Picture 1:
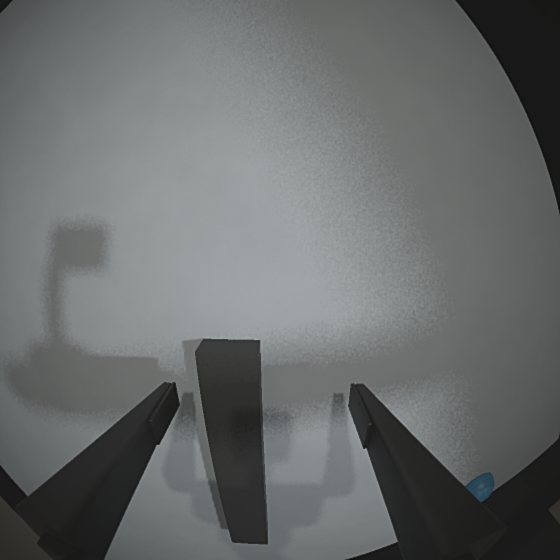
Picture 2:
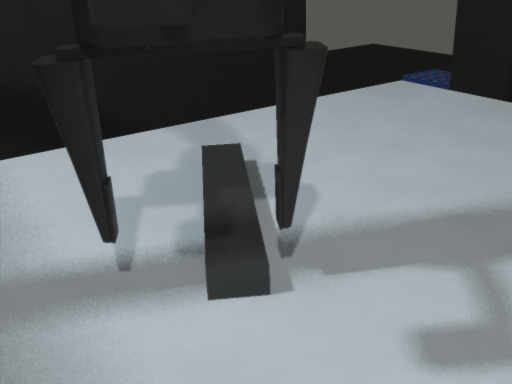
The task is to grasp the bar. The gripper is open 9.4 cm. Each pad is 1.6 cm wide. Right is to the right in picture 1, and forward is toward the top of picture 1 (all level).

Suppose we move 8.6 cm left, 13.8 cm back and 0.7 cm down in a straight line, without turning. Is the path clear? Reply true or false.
true
